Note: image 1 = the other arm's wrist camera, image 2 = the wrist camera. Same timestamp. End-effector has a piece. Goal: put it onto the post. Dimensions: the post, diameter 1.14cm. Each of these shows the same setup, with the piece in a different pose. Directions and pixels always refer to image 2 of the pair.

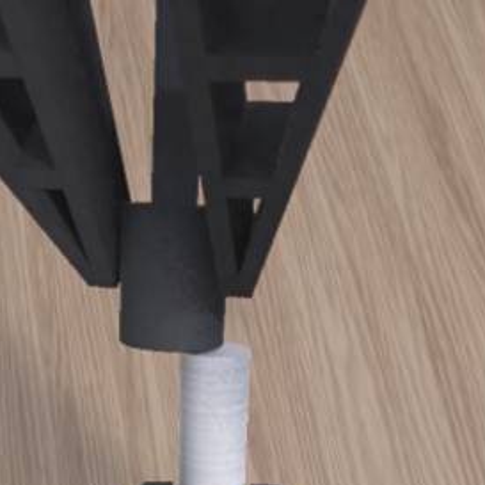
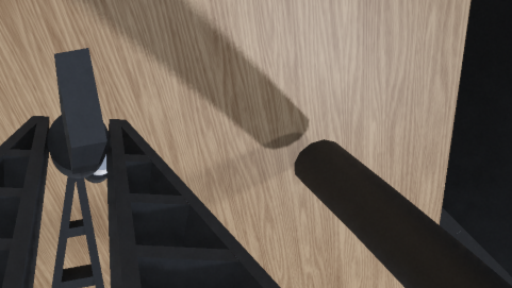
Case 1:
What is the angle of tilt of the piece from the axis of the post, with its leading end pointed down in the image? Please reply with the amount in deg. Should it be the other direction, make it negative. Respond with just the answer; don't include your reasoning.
+2.3

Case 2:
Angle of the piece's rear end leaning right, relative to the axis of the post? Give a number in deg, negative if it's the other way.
+1.0
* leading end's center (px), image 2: (77, 151)

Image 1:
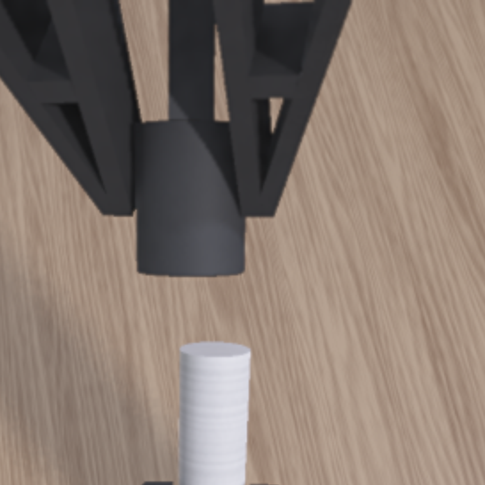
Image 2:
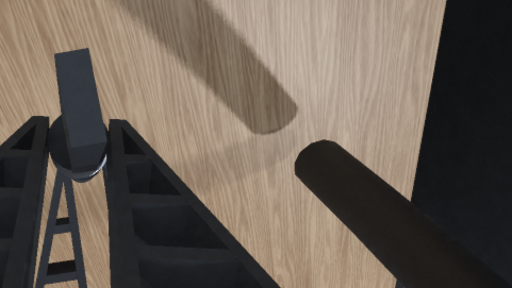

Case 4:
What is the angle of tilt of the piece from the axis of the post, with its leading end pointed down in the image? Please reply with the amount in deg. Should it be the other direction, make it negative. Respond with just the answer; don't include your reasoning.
+2.8

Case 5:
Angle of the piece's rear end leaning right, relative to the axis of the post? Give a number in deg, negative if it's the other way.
-1.2
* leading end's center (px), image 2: (77, 151)

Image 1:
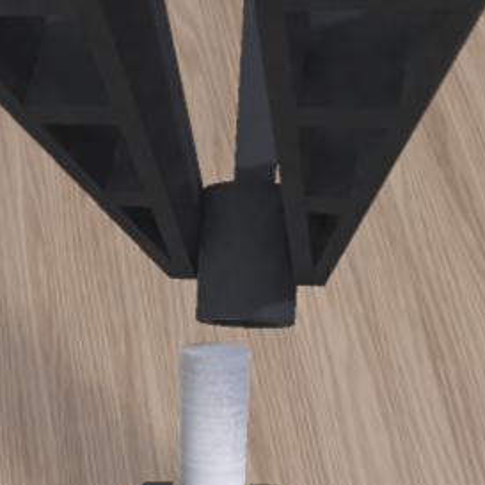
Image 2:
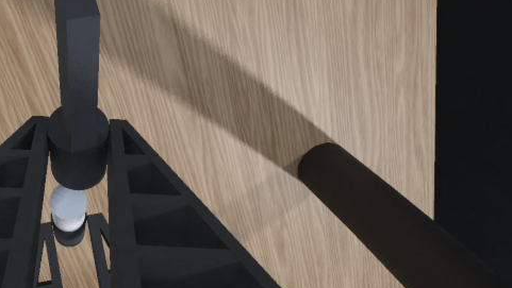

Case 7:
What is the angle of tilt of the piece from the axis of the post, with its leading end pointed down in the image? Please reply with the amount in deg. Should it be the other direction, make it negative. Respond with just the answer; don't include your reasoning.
+16.4

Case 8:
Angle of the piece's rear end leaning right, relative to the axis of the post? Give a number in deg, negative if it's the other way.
-1.2
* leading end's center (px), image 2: (78, 166)

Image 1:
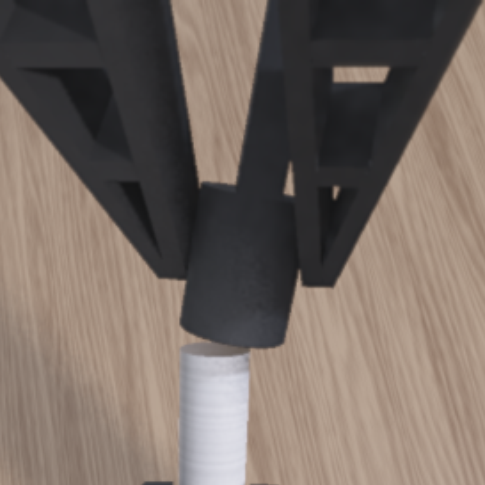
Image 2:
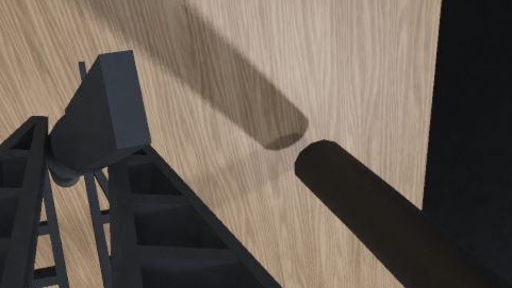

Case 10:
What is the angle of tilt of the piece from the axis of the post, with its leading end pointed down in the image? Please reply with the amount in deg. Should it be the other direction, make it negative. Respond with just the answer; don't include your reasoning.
-0.2

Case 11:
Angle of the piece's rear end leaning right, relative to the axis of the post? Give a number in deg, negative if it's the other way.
+8.6
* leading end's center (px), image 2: (70, 151)

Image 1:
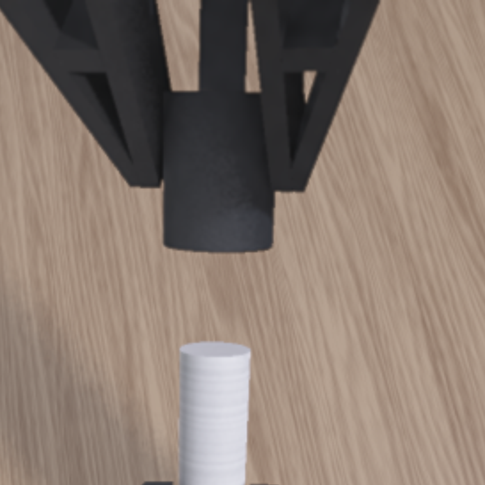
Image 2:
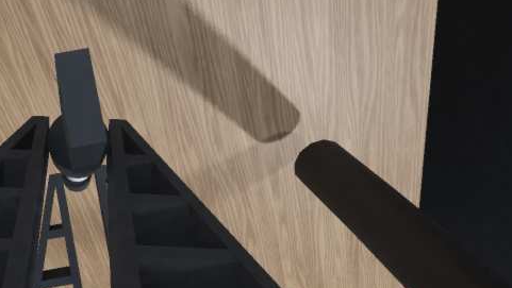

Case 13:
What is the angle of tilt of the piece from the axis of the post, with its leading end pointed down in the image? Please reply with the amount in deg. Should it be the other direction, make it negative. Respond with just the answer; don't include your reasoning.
0.0

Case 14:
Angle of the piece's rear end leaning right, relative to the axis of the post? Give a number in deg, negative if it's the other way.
0.0
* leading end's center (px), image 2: (77, 151)
